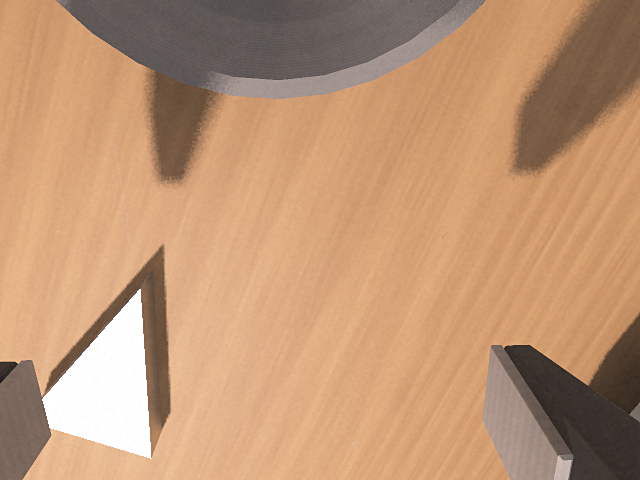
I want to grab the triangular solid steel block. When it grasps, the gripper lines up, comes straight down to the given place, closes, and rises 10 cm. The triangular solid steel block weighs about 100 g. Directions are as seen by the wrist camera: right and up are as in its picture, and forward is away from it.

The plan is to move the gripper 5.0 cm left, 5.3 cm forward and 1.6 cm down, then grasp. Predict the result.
It's held firmly, and lifts cleanly.

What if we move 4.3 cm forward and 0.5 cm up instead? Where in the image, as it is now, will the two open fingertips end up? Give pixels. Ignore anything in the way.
(126, 333) and (436, 323)

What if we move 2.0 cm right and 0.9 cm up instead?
(144, 350) and (585, 336)

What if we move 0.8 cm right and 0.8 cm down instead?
(87, 438) and (528, 423)
